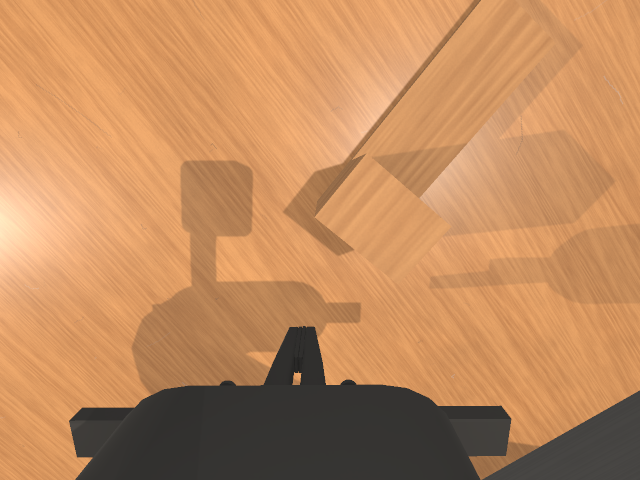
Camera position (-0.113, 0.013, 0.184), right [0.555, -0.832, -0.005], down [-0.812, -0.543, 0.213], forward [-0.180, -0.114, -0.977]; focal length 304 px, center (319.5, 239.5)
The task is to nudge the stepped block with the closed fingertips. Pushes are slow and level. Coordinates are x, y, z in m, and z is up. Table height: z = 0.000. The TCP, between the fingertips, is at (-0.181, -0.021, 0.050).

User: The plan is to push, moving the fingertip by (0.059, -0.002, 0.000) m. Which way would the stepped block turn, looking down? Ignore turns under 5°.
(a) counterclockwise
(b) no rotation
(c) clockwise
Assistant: b

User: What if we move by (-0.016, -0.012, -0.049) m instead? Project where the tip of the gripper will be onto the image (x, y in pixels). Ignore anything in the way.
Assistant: (308, 323)
